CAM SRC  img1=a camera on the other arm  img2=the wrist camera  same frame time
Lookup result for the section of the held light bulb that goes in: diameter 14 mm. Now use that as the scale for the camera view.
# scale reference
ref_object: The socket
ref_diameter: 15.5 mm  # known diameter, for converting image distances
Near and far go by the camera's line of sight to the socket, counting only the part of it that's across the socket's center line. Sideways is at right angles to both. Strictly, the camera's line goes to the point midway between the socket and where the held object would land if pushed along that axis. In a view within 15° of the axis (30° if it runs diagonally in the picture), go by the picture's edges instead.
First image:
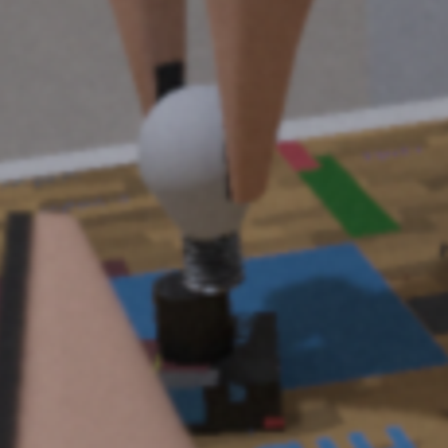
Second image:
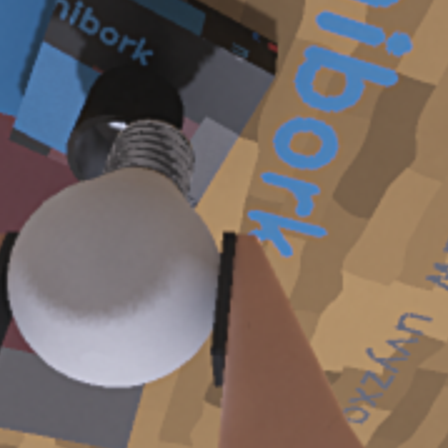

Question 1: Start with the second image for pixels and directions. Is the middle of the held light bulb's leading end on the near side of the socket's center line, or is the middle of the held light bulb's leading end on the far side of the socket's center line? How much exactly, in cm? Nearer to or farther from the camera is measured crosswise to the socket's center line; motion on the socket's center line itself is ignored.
0.5 cm to the near side
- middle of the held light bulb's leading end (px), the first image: [215, 282]
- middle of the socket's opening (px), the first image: [190, 283]
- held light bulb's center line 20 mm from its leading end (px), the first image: [207, 200]
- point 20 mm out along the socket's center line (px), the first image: [182, 202]
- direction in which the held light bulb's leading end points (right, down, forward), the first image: [0.11, 0.90, 0.42]
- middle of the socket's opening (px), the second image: [119, 161]
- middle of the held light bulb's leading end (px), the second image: [154, 152]
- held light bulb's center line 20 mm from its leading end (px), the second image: [133, 229]
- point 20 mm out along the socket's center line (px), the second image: [93, 235]
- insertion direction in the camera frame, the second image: [0.03, -0.70, 0.71]
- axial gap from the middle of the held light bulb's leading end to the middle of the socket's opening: 0.2 cm
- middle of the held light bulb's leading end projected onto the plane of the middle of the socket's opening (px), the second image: [156, 147]
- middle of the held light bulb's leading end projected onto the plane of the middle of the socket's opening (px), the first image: [215, 288]
